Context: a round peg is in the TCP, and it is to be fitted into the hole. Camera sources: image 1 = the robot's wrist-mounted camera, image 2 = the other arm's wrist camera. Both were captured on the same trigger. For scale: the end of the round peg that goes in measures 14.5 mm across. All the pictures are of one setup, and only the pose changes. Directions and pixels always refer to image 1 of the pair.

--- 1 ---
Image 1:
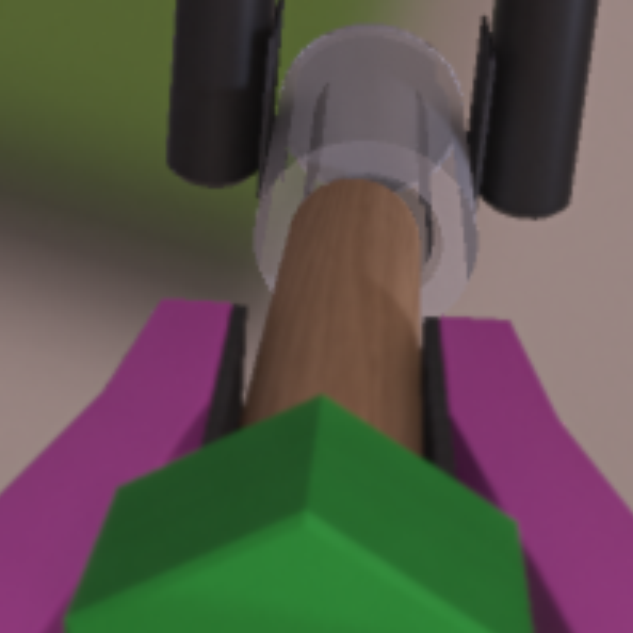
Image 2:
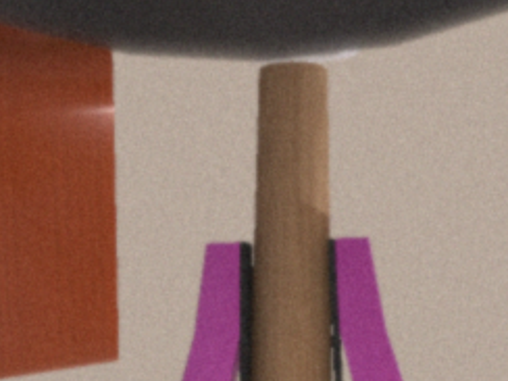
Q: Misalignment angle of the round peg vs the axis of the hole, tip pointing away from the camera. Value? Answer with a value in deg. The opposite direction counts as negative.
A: 10
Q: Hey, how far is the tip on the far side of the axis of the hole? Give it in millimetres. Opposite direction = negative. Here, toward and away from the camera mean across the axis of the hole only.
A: -2.2
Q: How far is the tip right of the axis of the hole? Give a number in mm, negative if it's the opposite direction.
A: -1.3
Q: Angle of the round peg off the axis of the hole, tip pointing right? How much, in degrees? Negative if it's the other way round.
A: 1
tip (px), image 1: [353, 242]
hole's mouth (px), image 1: [365, 242]
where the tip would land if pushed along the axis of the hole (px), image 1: [354, 224]

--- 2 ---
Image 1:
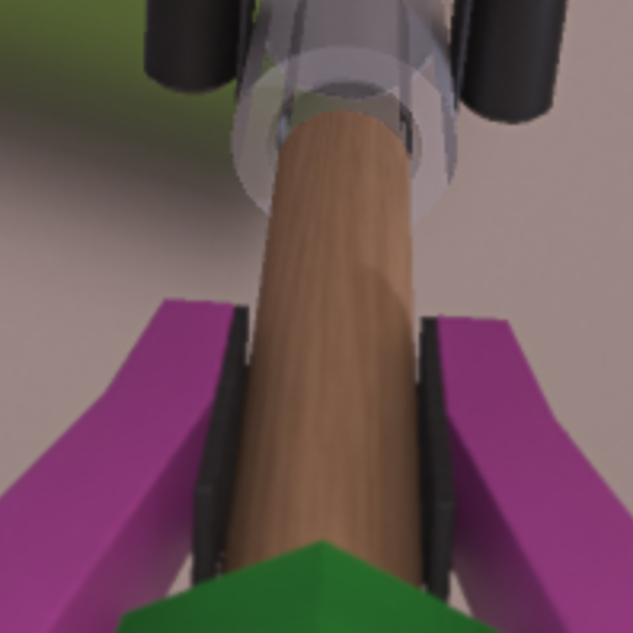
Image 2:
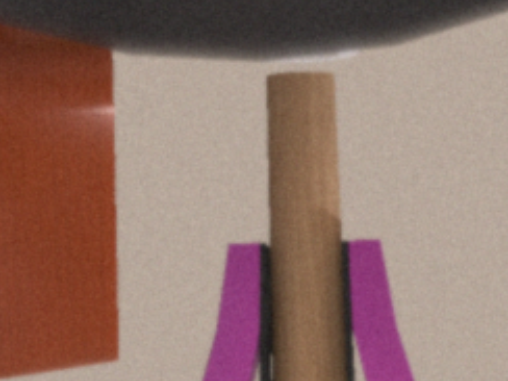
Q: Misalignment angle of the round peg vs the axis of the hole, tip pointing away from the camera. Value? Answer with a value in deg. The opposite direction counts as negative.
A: 0
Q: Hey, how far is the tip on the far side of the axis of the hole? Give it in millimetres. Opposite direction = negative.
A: 0.0
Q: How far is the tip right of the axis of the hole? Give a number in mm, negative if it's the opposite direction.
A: 0.0
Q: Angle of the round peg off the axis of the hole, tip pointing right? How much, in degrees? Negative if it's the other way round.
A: 0
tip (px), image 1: [343, 169]
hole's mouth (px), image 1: [344, 147]
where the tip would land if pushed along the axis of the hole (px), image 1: [344, 147]

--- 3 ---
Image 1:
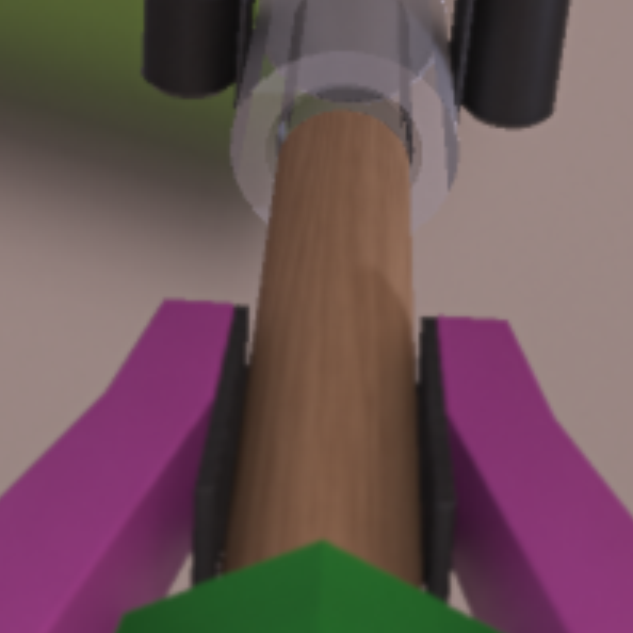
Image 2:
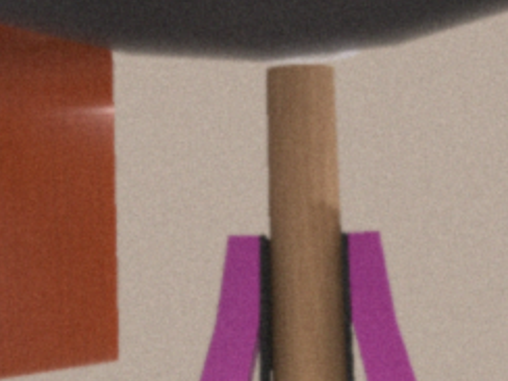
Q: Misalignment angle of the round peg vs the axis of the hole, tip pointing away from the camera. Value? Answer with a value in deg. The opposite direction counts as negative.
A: 0
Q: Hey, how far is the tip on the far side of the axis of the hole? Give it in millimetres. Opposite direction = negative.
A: 0.1
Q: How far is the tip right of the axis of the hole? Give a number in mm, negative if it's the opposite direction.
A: 0.0
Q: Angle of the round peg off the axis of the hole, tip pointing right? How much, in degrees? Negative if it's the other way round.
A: 0
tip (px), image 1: [343, 169]
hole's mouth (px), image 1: [344, 153]
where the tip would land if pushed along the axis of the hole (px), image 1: [343, 154]
